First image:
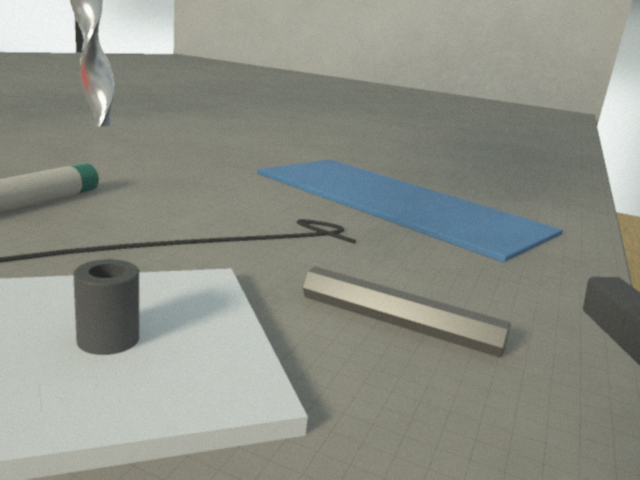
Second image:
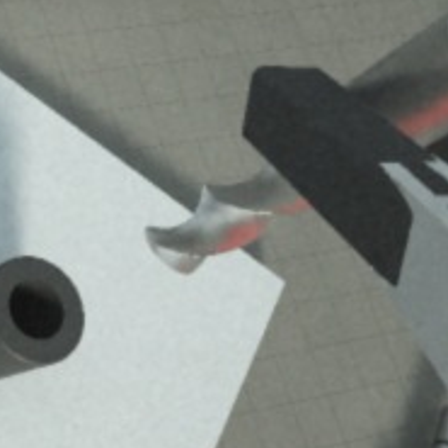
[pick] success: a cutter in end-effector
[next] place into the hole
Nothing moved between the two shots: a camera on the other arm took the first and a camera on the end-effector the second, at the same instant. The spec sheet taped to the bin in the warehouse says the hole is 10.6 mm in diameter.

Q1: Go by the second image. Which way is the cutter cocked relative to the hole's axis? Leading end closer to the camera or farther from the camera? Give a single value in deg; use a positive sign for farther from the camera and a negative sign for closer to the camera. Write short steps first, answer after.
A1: If it were straight, the cutter would be seen about 35° from end-on
It's seen about 25° from end-on
Its tail end leans 35 - 25 = 10° closer to the camera, so its leading end points farther from the camera
Answer: +10
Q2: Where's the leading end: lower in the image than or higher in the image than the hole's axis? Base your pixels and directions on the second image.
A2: higher
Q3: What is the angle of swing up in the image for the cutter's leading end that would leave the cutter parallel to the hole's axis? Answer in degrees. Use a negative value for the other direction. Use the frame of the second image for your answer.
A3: +4
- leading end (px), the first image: (103, 126)
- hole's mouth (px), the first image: (106, 270)
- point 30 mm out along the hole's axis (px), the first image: (104, 175)
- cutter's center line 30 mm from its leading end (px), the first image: (87, 12)
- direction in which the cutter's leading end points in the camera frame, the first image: [0.05, 0.97, 0.23]
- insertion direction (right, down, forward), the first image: [-0.11, 0.93, 0.35]
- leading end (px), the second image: (168, 250)
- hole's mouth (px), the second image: (36, 309)
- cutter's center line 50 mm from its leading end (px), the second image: (341, 142)
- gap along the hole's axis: 44.1 mm
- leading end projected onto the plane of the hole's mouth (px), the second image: (30, 304)
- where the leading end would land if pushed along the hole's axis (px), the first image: (107, 268)
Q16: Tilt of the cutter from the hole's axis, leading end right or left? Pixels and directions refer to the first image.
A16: right
